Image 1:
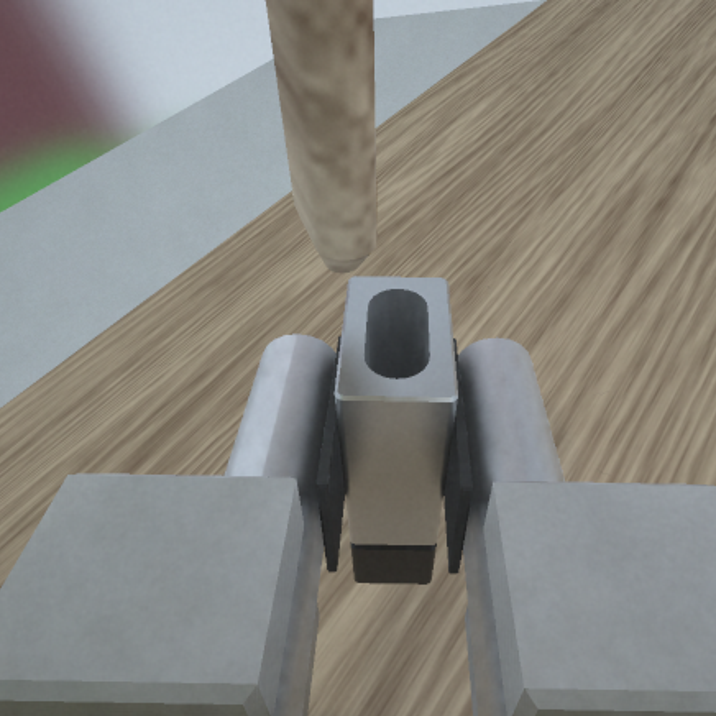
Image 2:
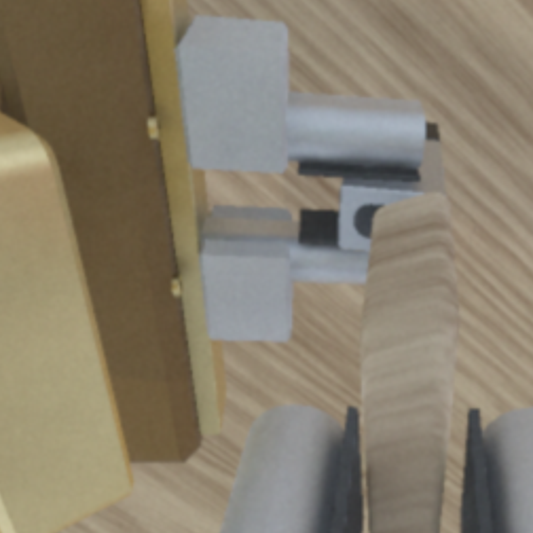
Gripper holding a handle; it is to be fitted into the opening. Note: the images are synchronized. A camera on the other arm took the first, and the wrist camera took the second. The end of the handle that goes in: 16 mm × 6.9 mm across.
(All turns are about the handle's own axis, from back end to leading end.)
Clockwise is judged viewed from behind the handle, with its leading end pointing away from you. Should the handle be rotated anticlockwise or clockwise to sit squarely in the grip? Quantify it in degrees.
17.1 deg clockwise

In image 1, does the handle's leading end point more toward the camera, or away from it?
Away
